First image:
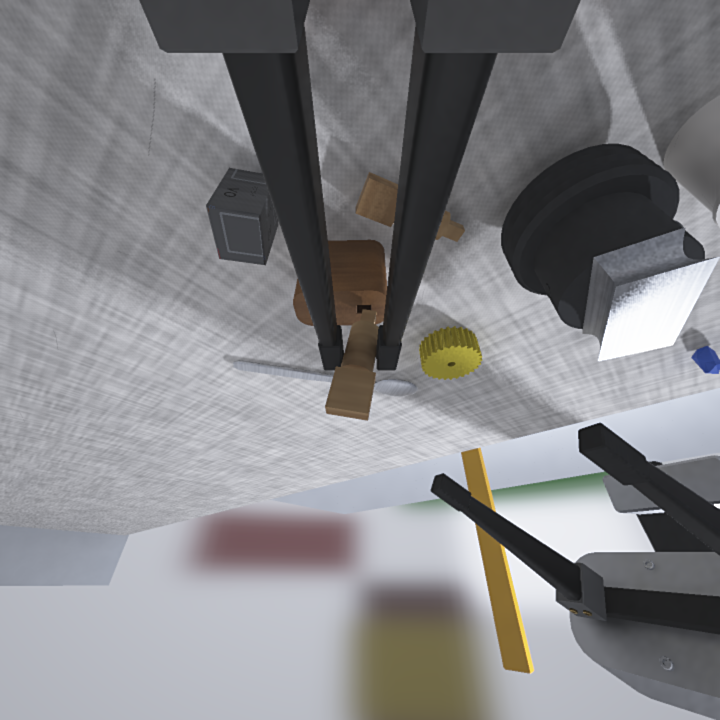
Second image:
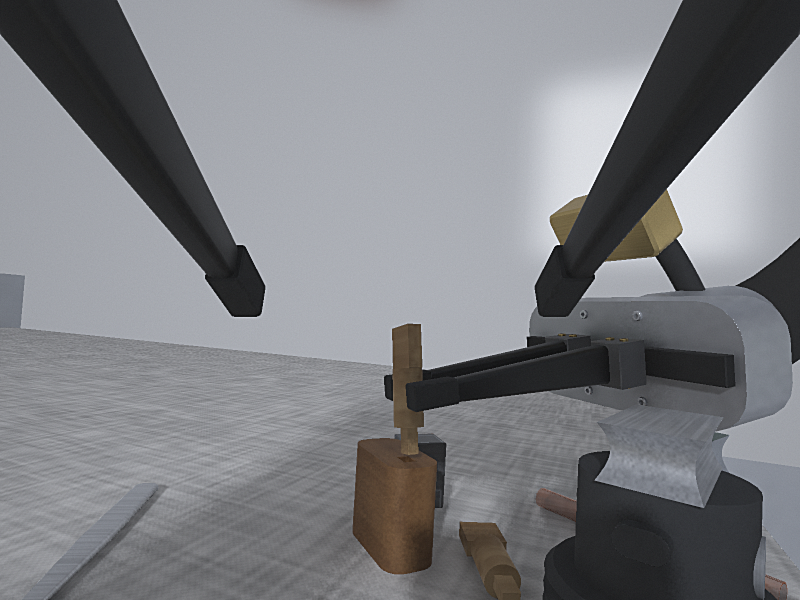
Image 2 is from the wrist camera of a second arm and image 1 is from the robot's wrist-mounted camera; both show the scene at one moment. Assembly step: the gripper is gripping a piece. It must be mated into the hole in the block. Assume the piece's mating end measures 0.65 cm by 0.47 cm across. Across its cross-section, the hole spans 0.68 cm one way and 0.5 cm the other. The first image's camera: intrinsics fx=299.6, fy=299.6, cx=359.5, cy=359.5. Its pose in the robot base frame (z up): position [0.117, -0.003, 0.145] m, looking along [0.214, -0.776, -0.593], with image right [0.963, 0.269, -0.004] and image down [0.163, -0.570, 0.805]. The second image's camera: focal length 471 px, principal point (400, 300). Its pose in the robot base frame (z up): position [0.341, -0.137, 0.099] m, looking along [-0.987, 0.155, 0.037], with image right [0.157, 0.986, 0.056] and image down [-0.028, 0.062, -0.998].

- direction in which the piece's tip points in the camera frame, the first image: [0.18, -0.80, 0.58]
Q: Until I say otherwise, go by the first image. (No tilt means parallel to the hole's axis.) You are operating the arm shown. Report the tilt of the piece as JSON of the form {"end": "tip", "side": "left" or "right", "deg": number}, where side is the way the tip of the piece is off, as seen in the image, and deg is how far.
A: {"end": "tip", "side": "right", "deg": 10}
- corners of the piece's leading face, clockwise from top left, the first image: (362, 309), (376, 310), (376, 317), (362, 316)
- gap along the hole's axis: 3 mm
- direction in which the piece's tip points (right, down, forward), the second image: [0.03, 0.98, -0.19]
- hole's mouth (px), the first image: (364, 309)
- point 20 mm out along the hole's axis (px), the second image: (409, 410)
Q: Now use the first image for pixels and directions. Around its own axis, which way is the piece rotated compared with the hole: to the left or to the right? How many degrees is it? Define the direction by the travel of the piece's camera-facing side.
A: 2° right
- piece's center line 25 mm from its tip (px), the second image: (407, 391)
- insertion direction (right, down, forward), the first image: [0.00, -0.81, 0.59]
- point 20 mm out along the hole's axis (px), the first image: (364, 341)
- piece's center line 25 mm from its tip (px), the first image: (360, 355)
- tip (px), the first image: (369, 313)
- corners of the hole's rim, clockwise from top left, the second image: (397, 457), (408, 456), (415, 461), (404, 462)
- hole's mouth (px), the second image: (406, 459)
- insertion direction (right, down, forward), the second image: [-0.06, 1.00, -0.04]
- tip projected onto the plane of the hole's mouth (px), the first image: (369, 309)
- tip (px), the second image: (409, 453)
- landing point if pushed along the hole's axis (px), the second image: (409, 461)
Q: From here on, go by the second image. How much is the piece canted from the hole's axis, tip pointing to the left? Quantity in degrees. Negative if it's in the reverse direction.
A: -5
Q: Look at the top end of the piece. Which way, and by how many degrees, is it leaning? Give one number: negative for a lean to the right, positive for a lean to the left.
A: +5°
